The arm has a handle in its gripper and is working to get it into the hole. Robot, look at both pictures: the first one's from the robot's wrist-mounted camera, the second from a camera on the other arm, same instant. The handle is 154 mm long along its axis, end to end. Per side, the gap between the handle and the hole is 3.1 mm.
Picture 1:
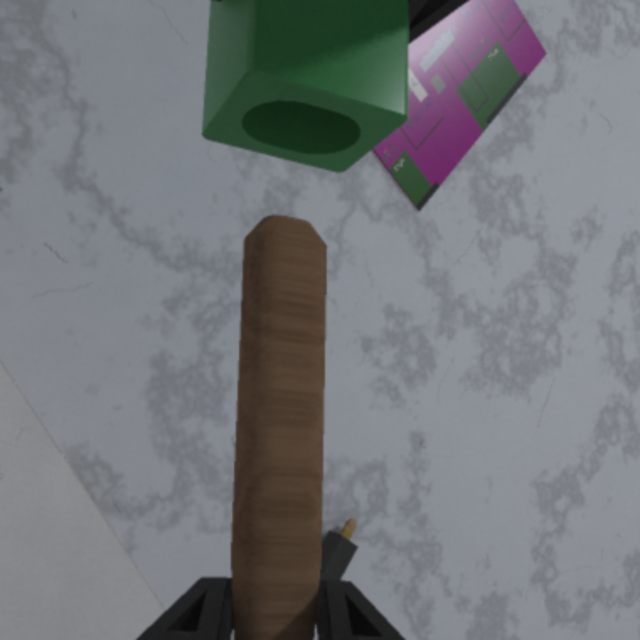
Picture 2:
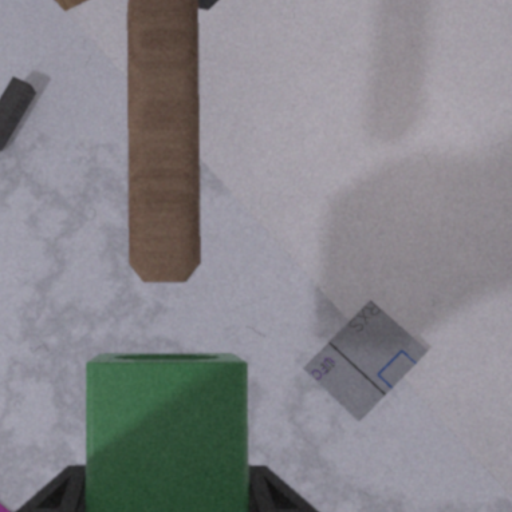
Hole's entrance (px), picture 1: [301, 129]
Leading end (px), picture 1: [286, 223]
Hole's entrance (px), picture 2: [166, 357]
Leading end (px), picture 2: [164, 282]
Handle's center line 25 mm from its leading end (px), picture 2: [163, 165]
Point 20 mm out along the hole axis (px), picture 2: [166, 258]
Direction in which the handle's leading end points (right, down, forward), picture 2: [0.01, 1.00, -0.02]
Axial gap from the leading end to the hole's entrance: 15.5 mm
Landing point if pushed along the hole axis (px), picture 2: [165, 355]
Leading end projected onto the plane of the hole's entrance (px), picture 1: [289, 143]
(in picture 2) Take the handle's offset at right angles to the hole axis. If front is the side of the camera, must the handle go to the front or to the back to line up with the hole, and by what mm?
To the front, 5.8 mm.
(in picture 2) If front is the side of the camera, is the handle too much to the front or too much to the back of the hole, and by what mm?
Too much to the back, 5.8 mm.
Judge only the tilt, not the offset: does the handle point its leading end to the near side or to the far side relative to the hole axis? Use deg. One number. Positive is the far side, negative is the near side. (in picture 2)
1
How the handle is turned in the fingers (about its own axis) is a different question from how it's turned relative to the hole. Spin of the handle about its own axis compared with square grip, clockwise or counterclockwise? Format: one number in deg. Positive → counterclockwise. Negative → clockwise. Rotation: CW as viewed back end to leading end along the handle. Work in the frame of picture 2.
-24
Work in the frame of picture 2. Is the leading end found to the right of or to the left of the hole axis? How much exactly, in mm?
Left, 0.3 mm
